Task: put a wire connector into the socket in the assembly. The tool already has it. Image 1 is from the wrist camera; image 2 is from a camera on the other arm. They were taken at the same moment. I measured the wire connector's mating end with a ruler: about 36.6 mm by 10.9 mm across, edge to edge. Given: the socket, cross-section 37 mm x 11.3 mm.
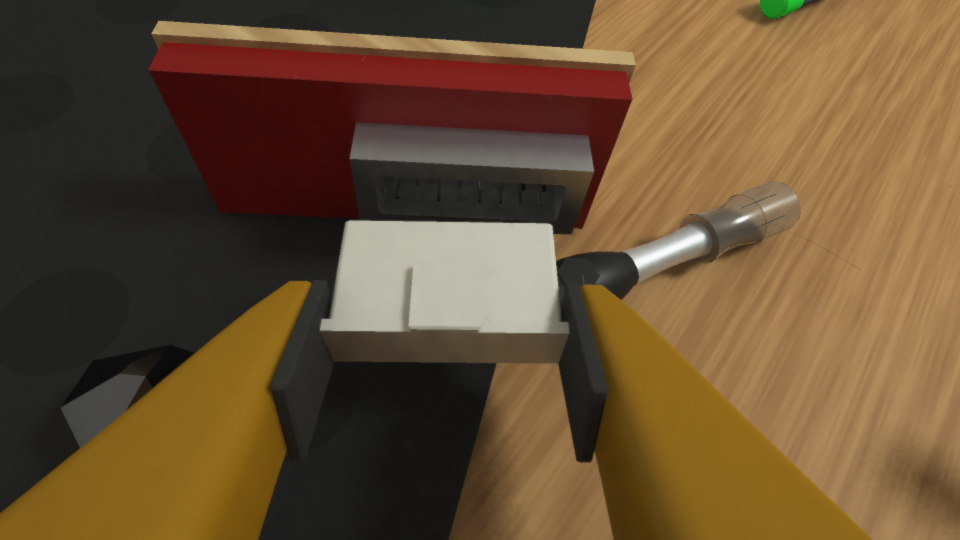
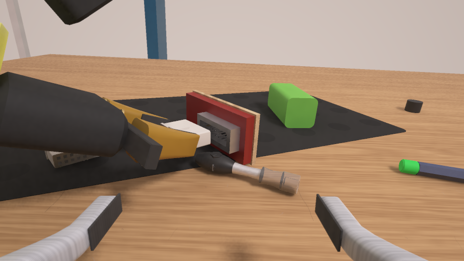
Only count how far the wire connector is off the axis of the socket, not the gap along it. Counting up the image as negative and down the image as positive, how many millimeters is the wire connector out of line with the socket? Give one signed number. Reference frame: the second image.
-4.0 mm

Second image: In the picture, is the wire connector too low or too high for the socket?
It's too high in the picture.

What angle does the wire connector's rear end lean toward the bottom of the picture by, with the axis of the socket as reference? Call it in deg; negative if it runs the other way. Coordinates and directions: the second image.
0

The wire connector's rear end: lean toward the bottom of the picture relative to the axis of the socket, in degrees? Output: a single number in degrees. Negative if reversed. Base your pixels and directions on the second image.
0

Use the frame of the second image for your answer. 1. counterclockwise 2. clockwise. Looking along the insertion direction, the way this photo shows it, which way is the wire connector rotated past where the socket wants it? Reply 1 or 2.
1

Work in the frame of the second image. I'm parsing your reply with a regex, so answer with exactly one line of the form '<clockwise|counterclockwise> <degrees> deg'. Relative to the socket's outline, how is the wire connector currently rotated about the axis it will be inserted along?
counterclockwise 3 deg

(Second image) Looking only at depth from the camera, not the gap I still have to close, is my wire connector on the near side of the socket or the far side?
It's on the far side.

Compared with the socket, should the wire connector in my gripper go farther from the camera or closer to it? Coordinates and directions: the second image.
It should go closer to the camera.
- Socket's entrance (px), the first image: (470, 200)
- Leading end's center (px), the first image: (449, 239)
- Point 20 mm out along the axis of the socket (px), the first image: (469, 285)
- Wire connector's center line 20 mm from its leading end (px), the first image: (446, 337)
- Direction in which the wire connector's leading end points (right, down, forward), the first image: [0.00, -0.83, 0.56]
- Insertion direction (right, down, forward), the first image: [0.00, -0.83, 0.56]
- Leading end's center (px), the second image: (197, 131)
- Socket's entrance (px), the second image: (212, 132)
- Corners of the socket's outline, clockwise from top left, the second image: (199, 119), (226, 133), (226, 147), (199, 131)
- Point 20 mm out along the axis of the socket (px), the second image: (190, 137)
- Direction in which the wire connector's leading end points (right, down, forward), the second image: [0.77, -0.20, 0.60]
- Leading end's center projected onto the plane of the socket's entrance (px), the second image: (209, 128)
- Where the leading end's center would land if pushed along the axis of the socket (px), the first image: (451, 190)
